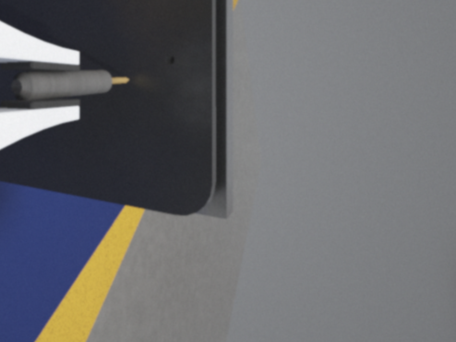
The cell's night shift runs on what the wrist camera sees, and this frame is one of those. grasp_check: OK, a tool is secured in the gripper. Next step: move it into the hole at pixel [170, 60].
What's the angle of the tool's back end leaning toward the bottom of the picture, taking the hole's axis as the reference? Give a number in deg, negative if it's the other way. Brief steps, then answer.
Tip at [129, 79]
50 mm back along its center line: [37, 85]
If it were straight, that would be at [42, 77]
The difference has a component of 8.9 px toward the bottom of the picture
At about 3.76 px/mm, that's 8.9 / 3.76 = 2.4 mm
Its back end leans asin(2.4 / 50) = 3° that way, so its tip points toward the top of the picture
So: 3
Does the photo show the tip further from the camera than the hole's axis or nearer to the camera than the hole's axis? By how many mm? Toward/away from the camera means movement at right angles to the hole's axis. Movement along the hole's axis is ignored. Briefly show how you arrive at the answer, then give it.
Tip at [129, 79], hole at [170, 60]
Gap along the axis ≈ 1.7 mm
Pushed straight in, it lands at [131, 79]
Its miss has a component of 37.0 px further from the camera
Scale that way ≈ 2.51 px/mm
Offset = 37.0 / 2.51 = 14.7 mm
So: 14.7 mm further
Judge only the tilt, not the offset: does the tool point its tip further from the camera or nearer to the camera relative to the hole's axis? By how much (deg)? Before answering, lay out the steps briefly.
If it were straight, the tool would be seen about 27° from end-on
It's seen about 29° from end-on
Its back end leans 29 - 27 = 2° further from the camera, so its tip points nearer to the camera
So: 2° nearer
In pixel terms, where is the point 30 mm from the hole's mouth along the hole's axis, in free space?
[132, 54]
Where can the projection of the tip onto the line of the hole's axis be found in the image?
[168, 59]
